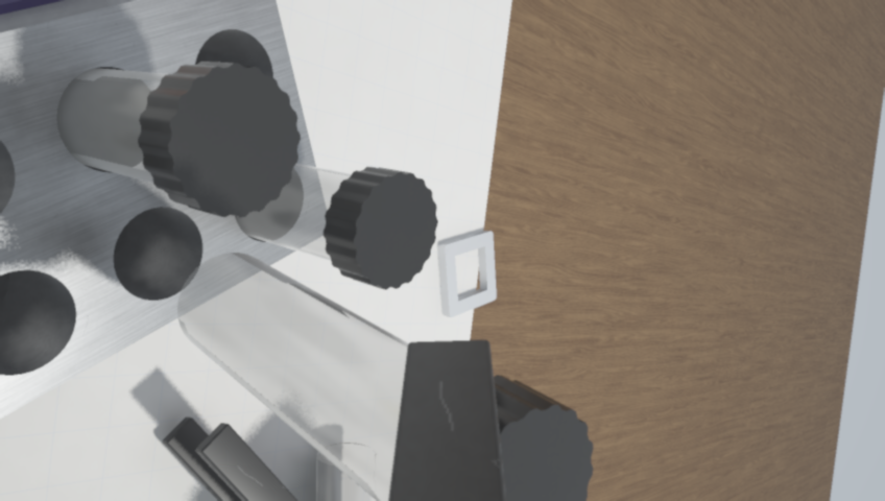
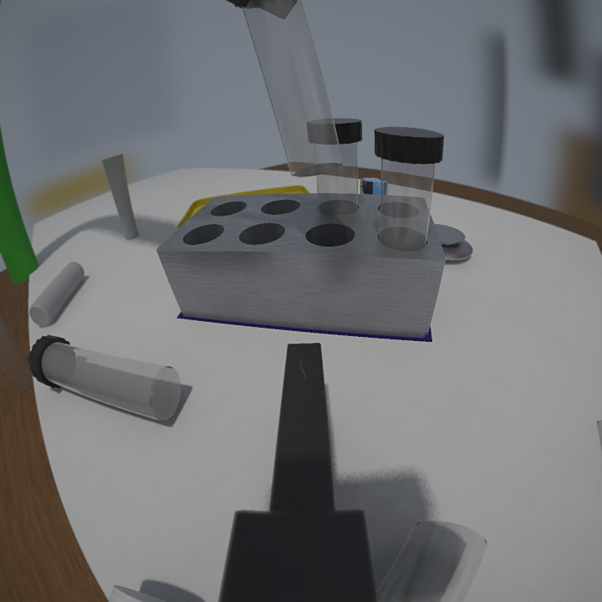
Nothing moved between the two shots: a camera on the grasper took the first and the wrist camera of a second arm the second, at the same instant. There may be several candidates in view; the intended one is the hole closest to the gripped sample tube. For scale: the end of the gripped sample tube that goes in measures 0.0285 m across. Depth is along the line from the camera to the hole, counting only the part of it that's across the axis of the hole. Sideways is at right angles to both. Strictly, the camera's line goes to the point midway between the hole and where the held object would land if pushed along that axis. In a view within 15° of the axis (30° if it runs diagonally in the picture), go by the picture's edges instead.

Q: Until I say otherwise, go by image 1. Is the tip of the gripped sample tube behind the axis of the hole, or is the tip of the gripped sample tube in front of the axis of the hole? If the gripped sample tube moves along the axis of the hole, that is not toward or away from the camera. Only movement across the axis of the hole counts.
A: In front

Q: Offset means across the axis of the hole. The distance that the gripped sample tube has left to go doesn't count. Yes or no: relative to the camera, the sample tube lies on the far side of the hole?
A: No

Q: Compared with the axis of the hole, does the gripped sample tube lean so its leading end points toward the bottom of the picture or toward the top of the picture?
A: Up

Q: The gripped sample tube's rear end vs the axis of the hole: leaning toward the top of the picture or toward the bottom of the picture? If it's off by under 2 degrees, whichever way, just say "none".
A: Down

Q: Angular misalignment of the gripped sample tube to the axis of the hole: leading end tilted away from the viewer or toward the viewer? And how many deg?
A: 6.9 degrees away
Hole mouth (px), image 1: (160, 254)
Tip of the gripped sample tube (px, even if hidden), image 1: (227, 301)
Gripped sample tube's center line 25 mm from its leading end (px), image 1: (270, 331)
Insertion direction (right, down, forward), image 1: [-0.75, -0.19, 0.63]
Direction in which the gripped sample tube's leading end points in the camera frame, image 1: [-0.64, -0.25, 0.73]
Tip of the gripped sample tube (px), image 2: (317, 169)
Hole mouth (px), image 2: (330, 234)
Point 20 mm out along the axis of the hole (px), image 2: (328, 203)
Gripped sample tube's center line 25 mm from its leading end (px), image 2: (306, 124)
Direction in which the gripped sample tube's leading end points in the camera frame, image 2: [0.24, 0.78, 0.58]
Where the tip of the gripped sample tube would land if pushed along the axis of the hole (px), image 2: (321, 236)
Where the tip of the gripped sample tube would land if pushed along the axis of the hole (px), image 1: (150, 270)
